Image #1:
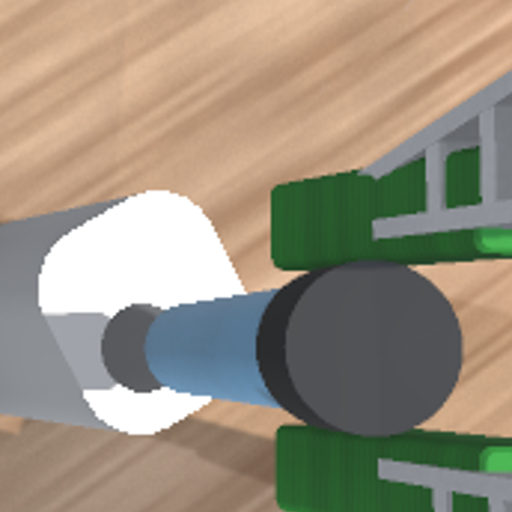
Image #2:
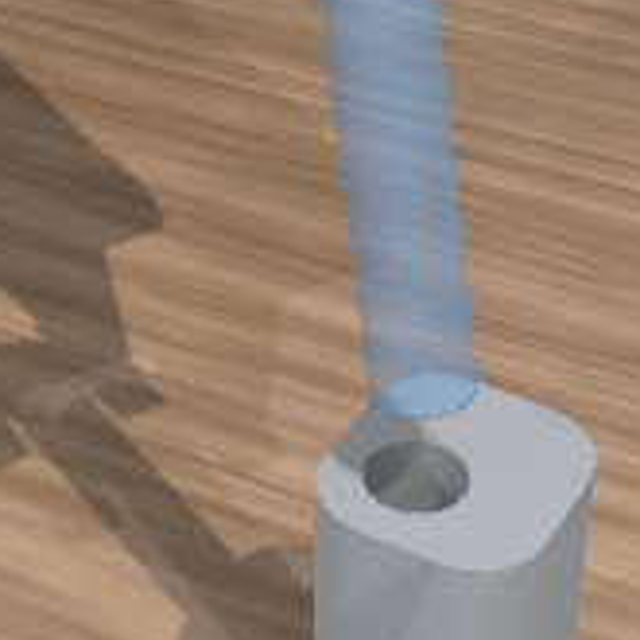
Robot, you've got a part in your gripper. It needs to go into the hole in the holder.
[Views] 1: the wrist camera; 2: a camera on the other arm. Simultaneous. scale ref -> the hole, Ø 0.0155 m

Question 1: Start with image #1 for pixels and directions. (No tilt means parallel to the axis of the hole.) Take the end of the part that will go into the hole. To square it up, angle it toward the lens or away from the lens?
Toward the lens
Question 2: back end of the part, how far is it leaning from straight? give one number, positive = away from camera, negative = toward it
-16°
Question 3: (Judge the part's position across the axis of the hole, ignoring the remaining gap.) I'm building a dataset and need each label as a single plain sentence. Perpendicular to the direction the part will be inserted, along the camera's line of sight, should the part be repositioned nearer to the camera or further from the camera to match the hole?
It should be repositioned nearer to the camera.
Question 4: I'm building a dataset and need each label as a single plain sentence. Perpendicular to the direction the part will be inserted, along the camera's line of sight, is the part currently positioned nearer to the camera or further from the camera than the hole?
It is positioned further from the camera.
